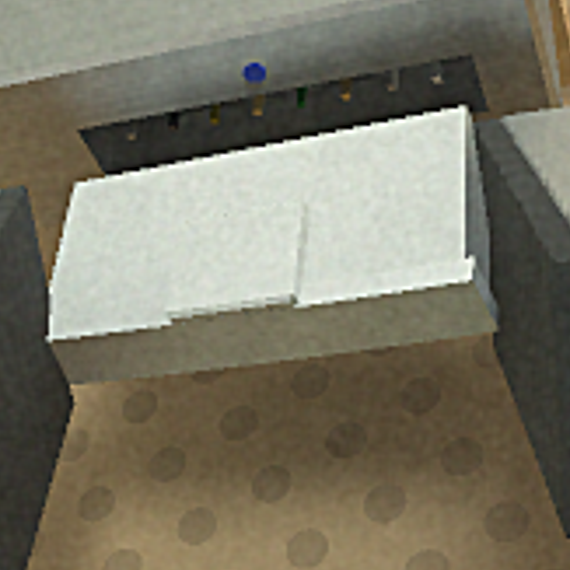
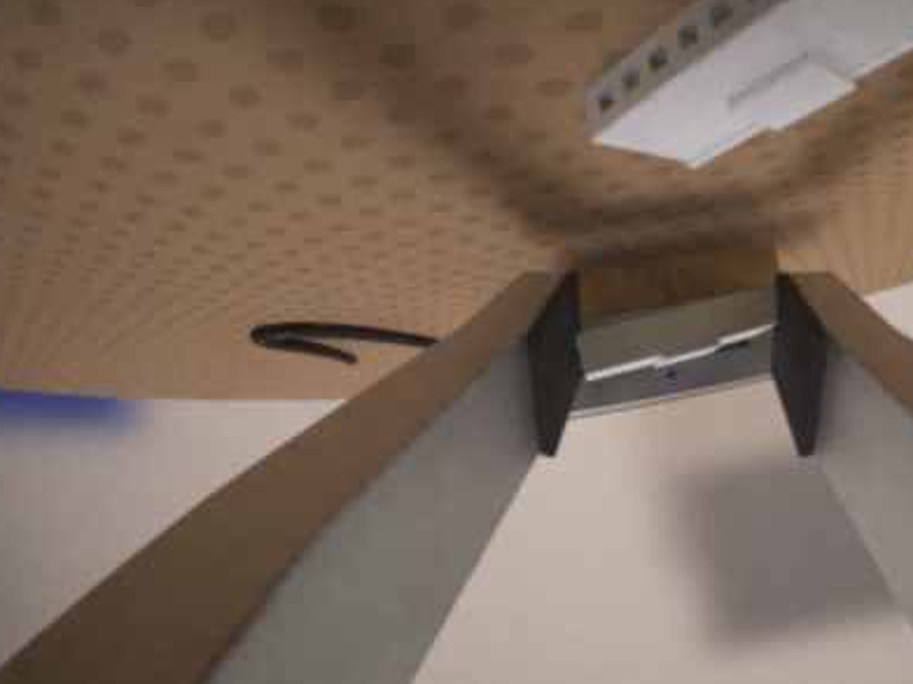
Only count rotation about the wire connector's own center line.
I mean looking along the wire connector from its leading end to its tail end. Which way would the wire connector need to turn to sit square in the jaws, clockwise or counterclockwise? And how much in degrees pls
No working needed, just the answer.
17° counterclockwise
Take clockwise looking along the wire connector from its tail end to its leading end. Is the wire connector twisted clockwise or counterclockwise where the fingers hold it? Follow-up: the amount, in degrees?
17° counterclockwise
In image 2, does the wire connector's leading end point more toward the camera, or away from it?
Away
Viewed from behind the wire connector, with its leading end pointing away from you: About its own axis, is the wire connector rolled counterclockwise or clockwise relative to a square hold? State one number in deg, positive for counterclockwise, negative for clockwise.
17
